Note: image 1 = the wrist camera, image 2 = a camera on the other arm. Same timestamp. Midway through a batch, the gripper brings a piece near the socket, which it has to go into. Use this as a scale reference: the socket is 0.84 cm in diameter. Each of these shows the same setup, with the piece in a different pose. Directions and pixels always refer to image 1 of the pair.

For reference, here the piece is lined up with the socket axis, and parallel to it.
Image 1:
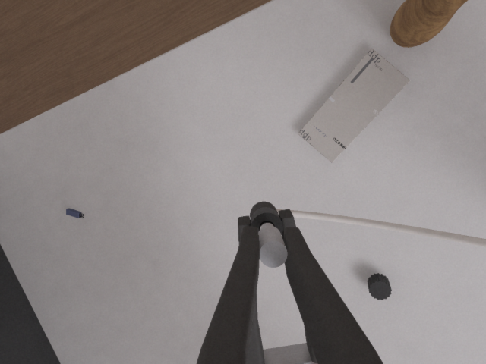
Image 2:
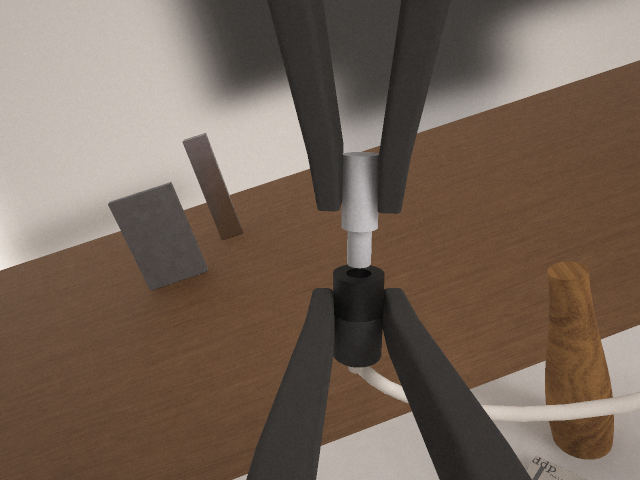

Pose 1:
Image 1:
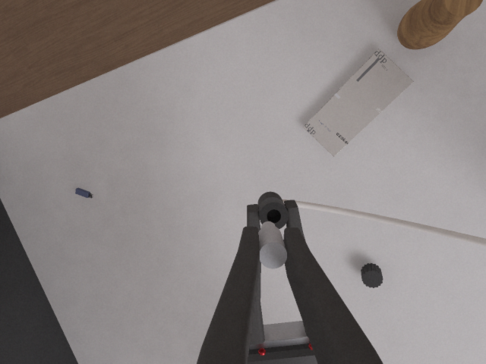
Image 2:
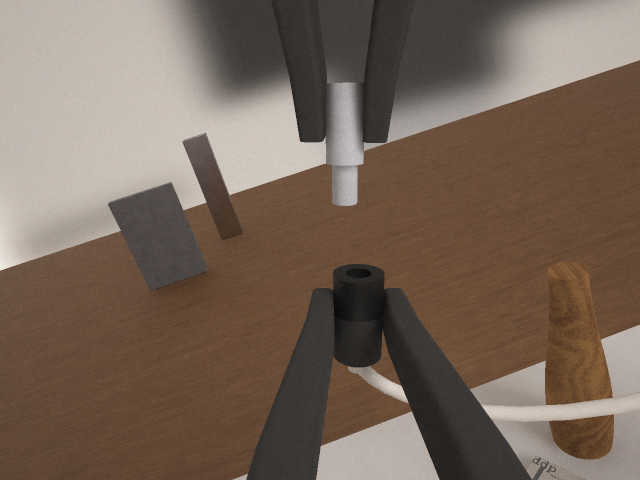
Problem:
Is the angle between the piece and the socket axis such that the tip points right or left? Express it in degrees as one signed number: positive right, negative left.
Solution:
1
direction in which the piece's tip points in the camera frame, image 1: [0.02, -0.17, 0.98]
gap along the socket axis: 23.6 mm

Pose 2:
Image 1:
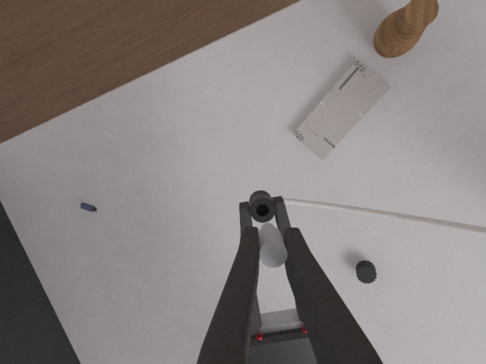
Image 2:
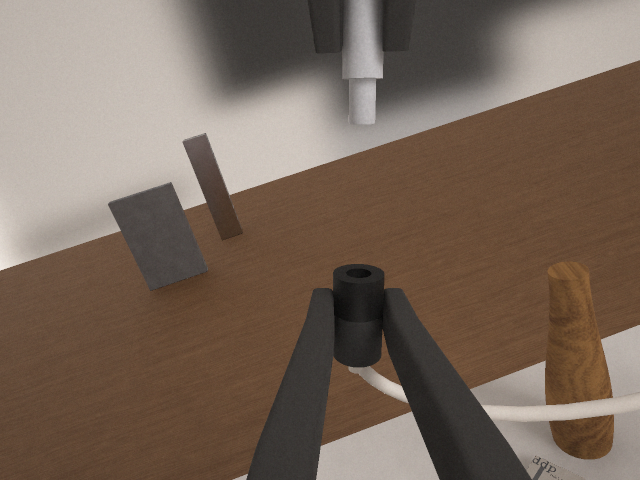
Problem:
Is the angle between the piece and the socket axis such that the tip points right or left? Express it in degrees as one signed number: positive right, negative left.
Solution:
0
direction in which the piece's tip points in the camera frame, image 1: [0.01, -0.14, 0.99]
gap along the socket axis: 48.0 mm

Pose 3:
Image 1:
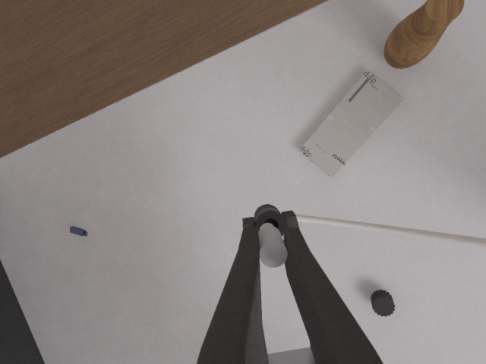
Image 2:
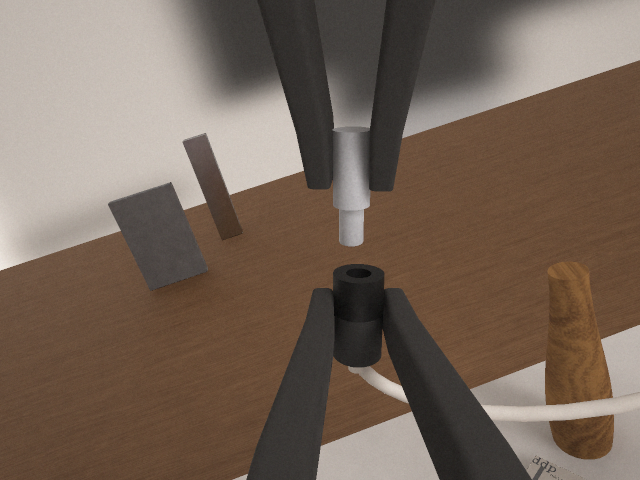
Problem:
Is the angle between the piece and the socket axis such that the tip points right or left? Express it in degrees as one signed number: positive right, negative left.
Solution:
0
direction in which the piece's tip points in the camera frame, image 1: [0.00, -0.14, 0.99]
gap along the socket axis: 10.9 mm
